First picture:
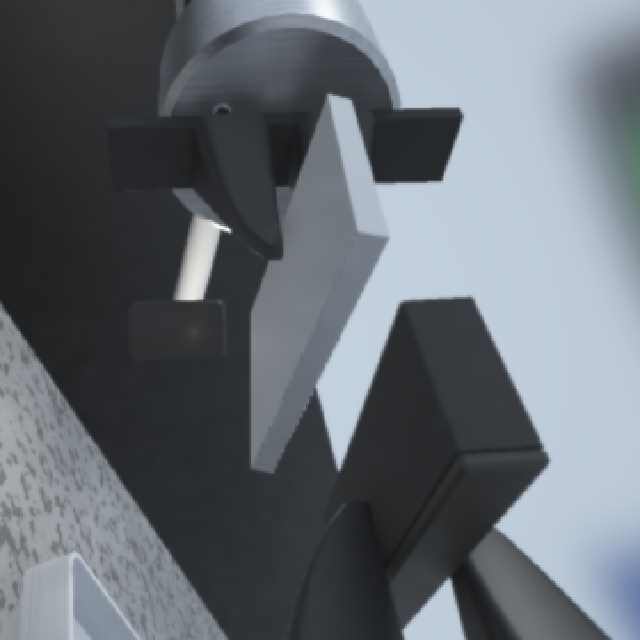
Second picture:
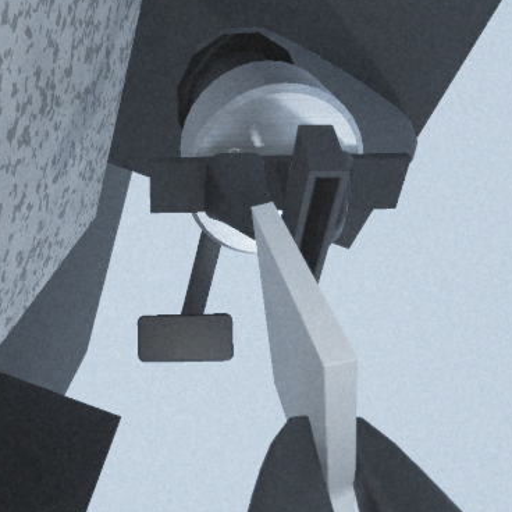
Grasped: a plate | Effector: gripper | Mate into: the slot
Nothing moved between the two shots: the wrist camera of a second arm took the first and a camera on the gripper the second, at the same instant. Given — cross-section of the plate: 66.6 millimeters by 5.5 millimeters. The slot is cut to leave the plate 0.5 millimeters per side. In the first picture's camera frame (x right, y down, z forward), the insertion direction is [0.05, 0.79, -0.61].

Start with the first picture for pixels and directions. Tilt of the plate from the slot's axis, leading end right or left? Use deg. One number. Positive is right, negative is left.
-5

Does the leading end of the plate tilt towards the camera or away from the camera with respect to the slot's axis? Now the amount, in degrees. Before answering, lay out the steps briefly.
Leading end at (307, 374)
50 mm back along its center line: (295, 238)
If it were straight, that would be at (270, 215)
The difference has a component of 26.7 px away from the camera
At about 3.01 px/mm, that's 26.7 / 3.01 = 8.9 mm
Its tail end leans asin(8.9 / 50) = 10° that way, so its leading end points towards the camera
Final answer: Towards, 10°

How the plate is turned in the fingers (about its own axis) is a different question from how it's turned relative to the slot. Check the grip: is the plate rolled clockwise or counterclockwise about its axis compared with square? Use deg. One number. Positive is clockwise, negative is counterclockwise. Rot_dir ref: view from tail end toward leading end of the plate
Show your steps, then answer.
Across its leading end, its midline runs from (294, 372) to (320, 377)
Square in the fingers, that would run from (293, 374) to (321, 375)
So it's rolled about 12° counterclockwise
Final answer: -12

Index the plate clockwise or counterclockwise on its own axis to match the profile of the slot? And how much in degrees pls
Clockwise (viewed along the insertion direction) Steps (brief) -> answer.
Across its leading end, its midline runs from (294, 372) to (320, 377)
Matched to the slot, that would run from (293, 374) to (321, 375)
So it's rolled about 12° counterclockwise
Final answer: Clockwise, 12°
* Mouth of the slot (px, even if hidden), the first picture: (380, 433)
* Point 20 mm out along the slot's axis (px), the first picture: (355, 350)
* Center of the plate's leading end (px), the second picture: (273, 305)
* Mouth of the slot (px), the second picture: (303, 274)
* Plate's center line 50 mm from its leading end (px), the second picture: (328, 443)
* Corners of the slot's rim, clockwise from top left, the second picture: (315, 177), (340, 178), (295, 344), (277, 343)
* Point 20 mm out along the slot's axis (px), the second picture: (312, 320)
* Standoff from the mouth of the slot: 15.0 mm
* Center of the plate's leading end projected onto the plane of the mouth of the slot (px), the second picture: (269, 271)
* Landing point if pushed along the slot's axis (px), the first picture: (322, 438)

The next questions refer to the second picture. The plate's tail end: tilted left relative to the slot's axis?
No

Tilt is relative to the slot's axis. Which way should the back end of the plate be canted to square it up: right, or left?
It should be canted left.
